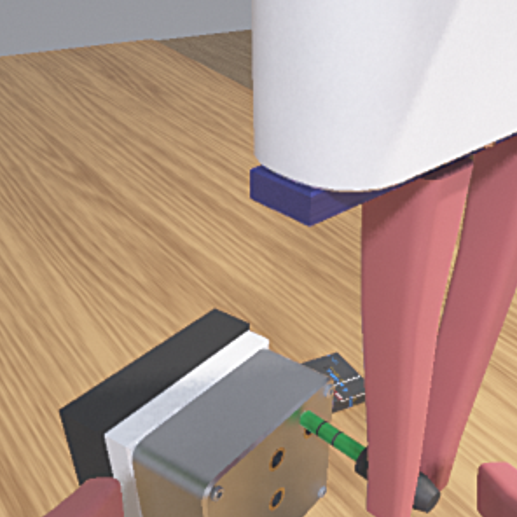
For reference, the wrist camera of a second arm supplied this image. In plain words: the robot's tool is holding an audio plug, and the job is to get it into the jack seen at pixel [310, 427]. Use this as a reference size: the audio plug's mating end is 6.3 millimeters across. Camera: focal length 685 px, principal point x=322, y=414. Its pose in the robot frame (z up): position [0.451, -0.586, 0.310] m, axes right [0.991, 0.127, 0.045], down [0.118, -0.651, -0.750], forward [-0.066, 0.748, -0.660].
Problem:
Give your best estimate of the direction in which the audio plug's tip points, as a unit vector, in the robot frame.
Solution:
[-0.82, 0.58, 0.00]

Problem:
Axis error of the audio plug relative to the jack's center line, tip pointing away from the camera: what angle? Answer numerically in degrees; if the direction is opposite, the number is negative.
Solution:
6

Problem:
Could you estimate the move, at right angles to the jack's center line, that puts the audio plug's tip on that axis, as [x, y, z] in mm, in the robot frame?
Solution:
[2.6, 5.2, -9.7]

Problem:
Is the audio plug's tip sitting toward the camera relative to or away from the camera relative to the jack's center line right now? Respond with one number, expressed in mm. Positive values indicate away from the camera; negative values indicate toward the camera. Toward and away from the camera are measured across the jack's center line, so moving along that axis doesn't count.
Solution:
-11.1

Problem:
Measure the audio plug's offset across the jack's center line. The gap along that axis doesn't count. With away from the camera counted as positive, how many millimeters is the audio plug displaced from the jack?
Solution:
-11.1 mm

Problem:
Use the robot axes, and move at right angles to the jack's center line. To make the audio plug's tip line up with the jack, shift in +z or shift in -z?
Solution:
-z

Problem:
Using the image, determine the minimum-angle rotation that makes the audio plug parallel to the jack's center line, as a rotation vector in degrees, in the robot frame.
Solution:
[0, 0, 9]

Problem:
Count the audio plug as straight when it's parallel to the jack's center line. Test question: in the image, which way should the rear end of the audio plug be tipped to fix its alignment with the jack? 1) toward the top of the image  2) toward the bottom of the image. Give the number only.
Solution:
1

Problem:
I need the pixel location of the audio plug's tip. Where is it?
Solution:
x=303, y=416

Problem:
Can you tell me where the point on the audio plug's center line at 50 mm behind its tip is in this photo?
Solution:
x=412, y=488

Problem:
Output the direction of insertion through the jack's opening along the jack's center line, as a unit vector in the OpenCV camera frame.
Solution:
[-0.83, -0.40, 0.39]

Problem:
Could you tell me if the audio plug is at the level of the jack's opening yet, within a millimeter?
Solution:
yes

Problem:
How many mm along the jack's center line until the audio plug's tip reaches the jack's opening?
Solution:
0.5 mm

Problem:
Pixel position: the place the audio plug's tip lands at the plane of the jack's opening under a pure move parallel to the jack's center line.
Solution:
x=302, y=416

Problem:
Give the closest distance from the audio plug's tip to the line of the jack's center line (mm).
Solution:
11.3 mm
